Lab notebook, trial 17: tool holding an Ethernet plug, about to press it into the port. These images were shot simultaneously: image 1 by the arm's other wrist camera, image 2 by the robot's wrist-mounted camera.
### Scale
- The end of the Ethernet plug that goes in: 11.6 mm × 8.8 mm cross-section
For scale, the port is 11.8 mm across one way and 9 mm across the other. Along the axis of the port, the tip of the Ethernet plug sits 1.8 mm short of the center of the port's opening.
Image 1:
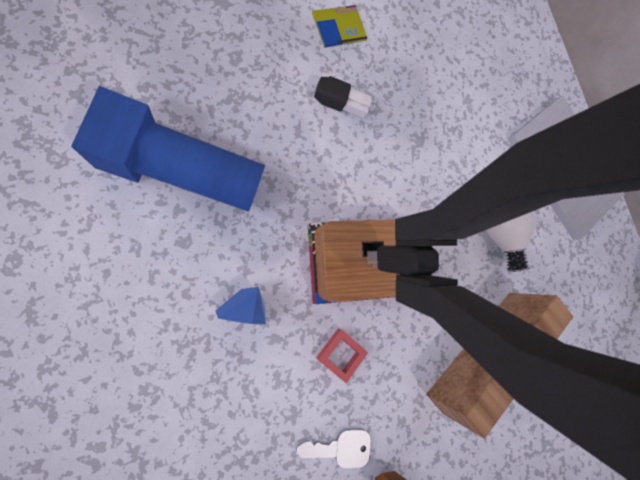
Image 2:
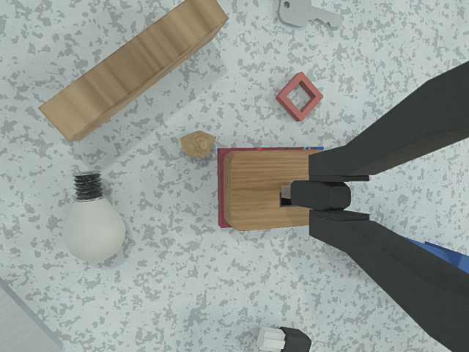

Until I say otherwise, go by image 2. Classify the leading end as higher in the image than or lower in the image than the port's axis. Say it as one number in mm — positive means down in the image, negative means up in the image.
-4

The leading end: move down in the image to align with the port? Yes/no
Yes

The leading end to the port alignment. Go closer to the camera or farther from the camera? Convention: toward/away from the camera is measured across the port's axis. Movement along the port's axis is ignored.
Farther

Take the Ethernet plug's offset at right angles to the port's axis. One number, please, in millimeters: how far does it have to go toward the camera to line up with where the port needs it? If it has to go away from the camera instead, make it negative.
-3 mm

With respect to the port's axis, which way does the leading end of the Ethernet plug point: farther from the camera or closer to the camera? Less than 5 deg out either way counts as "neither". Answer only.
neither
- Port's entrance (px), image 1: x=373, y=248
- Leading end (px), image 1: x=377, y=257
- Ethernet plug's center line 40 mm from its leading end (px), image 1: x=417, y=260
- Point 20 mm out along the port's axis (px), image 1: x=390, y=245
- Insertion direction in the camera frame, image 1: [-0.28, 0.11, 0.95]
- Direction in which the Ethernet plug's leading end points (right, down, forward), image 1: [-0.28, 0.02, 0.96]
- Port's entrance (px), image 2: x=290, y=199
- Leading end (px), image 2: x=290, y=191
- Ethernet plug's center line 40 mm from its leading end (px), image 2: x=329, y=195
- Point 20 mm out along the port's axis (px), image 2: x=307, y=205
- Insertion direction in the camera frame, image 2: [-0.28, -0.10, 0.95]
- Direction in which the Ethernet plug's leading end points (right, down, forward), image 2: [-0.28, -0.01, 0.96]
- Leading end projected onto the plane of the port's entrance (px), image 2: x=289, y=190
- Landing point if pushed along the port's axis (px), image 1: x=375, y=257

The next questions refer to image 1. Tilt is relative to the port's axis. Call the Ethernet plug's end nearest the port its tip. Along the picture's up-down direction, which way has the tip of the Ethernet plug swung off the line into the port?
Upward

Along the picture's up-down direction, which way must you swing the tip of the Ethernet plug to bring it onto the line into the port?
Downward
